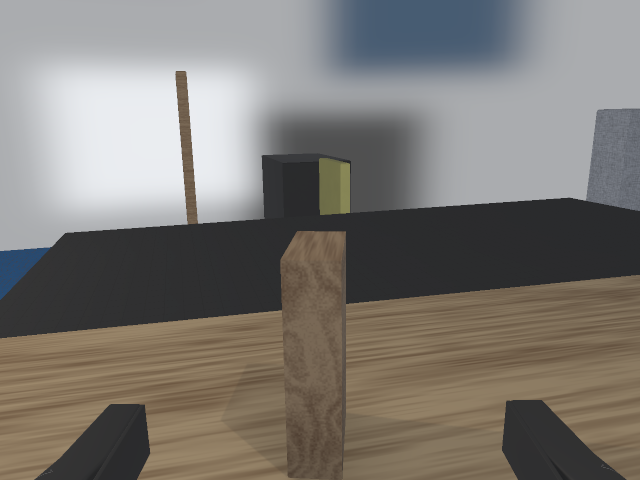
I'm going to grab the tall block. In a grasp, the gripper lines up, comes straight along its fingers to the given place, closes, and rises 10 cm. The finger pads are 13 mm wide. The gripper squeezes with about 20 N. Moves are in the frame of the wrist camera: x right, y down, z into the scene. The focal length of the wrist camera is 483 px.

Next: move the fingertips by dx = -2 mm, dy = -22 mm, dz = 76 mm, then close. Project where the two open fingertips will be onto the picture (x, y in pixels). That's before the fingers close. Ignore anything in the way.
(213, 295) and (423, 293)

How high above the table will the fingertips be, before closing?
84 mm

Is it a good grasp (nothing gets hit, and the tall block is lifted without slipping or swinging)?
No.

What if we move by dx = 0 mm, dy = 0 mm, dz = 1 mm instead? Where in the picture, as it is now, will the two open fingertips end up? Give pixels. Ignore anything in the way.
(149, 426) and (501, 423)

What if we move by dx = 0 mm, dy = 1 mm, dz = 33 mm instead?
(187, 389) and (461, 386)

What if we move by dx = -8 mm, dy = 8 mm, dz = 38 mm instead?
(164, 405) and (429, 403)

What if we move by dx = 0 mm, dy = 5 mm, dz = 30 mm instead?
(186, 404) and (465, 402)

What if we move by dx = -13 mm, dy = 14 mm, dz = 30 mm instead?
(140, 437) and (419, 435)

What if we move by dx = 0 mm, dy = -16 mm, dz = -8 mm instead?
(134, 366) and (518, 362)

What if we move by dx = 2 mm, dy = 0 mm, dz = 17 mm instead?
(179, 403) and (487, 400)
